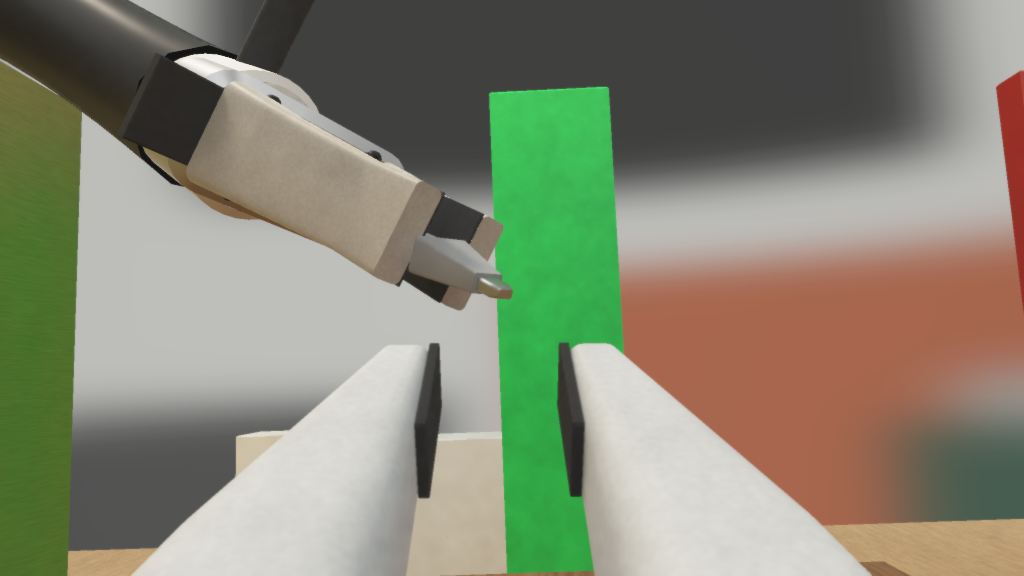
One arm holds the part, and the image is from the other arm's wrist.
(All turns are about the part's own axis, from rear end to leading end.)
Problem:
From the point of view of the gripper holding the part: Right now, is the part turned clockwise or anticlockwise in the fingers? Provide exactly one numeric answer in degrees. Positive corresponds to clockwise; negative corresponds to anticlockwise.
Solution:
15
